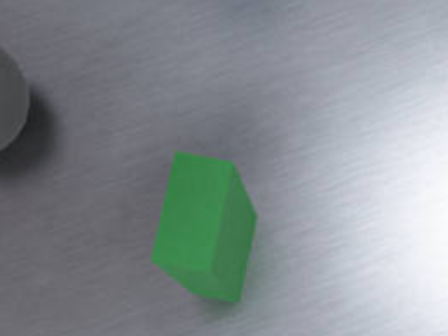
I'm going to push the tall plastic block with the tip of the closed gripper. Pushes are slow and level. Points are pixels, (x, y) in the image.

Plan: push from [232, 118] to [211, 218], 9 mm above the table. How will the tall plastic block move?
It slides, and turns counterclockwise by about 30° (seen from above).
